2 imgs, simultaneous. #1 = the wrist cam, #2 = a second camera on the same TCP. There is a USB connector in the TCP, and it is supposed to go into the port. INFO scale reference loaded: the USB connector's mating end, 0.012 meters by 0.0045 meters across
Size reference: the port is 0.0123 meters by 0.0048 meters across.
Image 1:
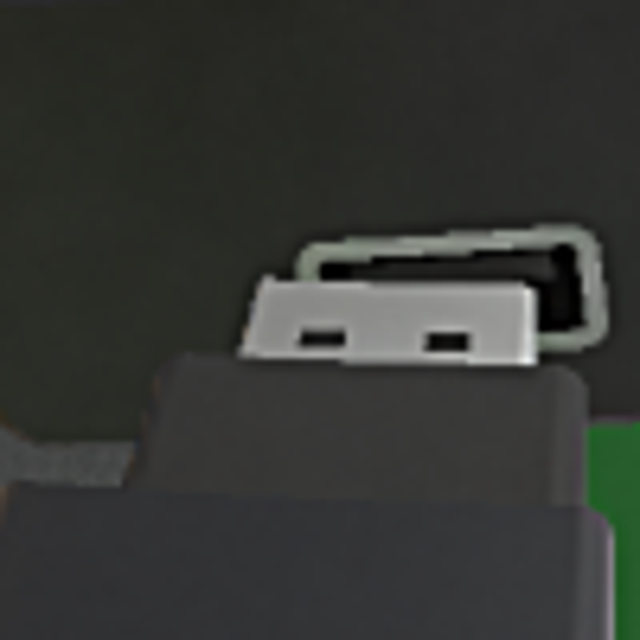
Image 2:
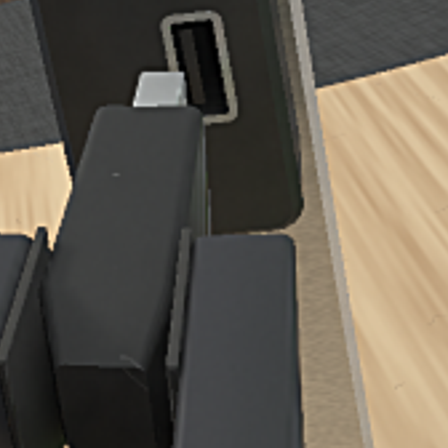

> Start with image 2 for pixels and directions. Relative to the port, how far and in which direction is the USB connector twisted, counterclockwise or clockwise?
It's twisted 6° clockwise.
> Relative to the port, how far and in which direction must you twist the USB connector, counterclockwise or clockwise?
Twist it 6° counterclockwise.
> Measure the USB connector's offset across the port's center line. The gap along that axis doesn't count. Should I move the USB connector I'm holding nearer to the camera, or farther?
I should move it nearer.
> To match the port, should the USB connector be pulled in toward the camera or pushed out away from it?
Pulled in
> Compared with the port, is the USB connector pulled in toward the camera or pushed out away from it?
Pushed out
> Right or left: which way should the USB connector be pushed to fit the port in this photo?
It should be pushed to the right.
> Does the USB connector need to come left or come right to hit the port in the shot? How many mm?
Right, 3 mm
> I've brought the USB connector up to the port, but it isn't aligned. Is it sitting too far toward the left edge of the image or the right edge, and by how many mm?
The left edge, 3 mm
